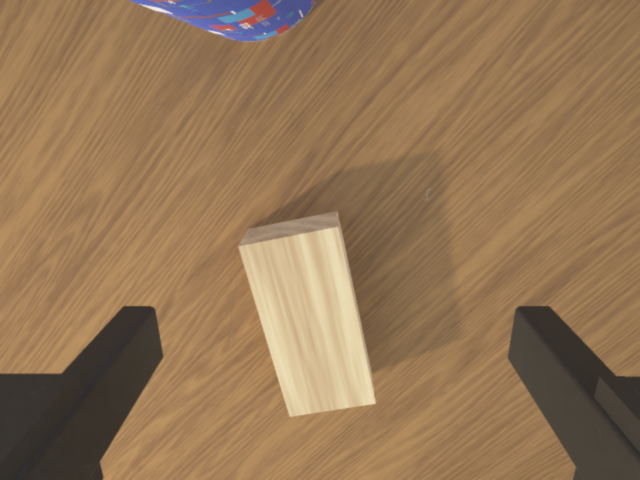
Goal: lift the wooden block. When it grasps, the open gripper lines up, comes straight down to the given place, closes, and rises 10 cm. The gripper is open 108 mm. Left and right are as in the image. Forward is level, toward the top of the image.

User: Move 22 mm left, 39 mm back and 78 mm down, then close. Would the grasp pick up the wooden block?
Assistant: Yes.
